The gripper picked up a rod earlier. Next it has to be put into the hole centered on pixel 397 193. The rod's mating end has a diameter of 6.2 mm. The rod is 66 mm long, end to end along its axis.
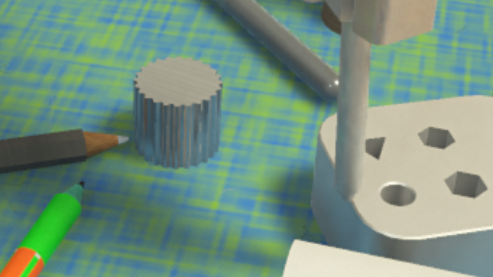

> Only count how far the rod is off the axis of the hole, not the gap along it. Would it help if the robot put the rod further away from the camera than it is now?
Yes
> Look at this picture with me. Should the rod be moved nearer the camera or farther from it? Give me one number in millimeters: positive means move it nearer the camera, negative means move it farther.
-7.2 mm
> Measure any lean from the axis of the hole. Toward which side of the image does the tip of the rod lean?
Right
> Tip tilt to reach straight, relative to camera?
5° away from the camera.
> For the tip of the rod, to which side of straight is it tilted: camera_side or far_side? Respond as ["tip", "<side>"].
["tip", "camera_side"]
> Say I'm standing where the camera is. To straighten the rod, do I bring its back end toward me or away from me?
Toward
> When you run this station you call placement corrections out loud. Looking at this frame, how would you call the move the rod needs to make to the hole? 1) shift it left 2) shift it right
2
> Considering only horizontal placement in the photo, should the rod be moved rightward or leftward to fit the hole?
It should be moved rightward.
